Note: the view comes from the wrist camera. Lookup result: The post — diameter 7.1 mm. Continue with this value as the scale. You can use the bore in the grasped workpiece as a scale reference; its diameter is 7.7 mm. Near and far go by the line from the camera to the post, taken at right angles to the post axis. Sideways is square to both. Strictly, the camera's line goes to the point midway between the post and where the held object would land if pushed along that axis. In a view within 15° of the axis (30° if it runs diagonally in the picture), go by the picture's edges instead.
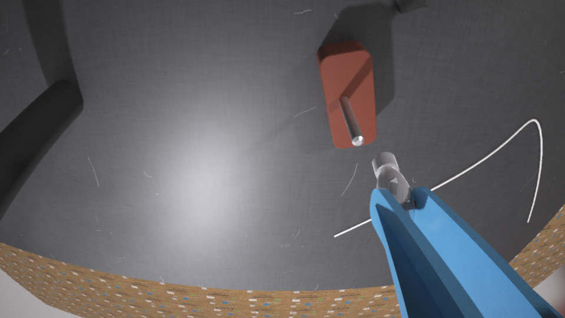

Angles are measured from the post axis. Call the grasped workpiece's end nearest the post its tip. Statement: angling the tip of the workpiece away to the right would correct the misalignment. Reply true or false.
false
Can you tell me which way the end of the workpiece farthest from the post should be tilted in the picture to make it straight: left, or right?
Right
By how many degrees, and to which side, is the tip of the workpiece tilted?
3° to the right
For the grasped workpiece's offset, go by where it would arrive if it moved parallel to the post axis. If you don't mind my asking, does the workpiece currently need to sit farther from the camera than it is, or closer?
closer
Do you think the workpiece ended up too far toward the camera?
No
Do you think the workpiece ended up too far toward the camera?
No
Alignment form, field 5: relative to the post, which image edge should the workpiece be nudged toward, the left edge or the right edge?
Left edge
